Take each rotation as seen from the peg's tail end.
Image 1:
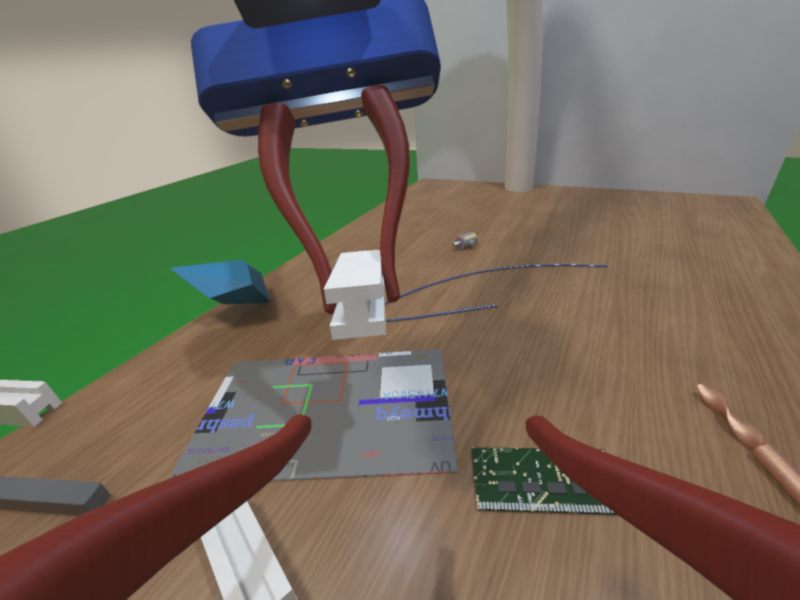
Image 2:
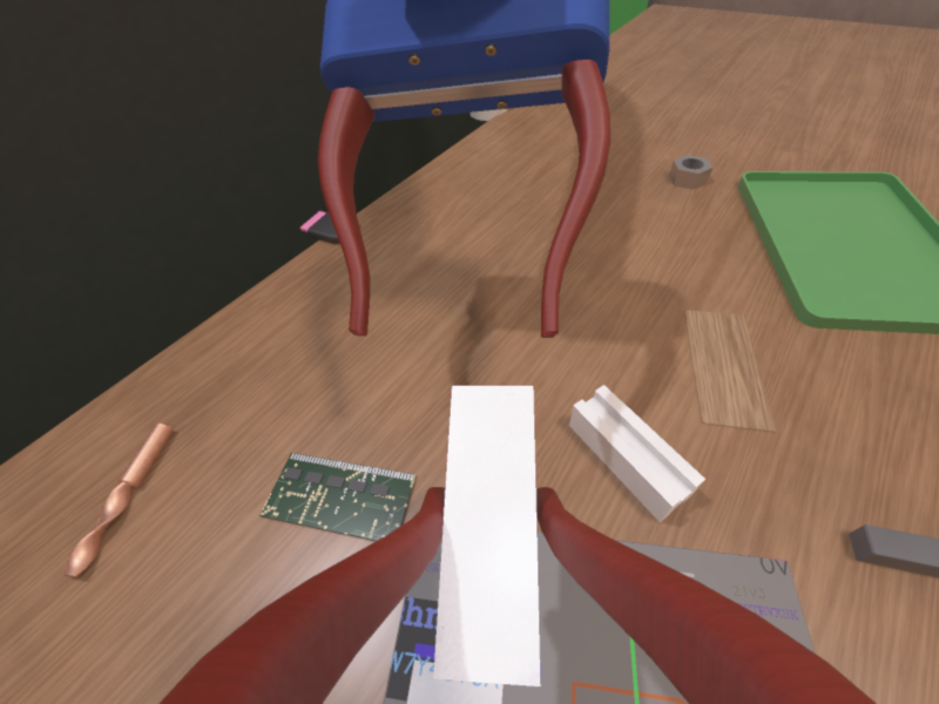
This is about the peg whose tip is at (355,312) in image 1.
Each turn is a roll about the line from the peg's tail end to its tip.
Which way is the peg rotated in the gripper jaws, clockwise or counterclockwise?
Counterclockwise
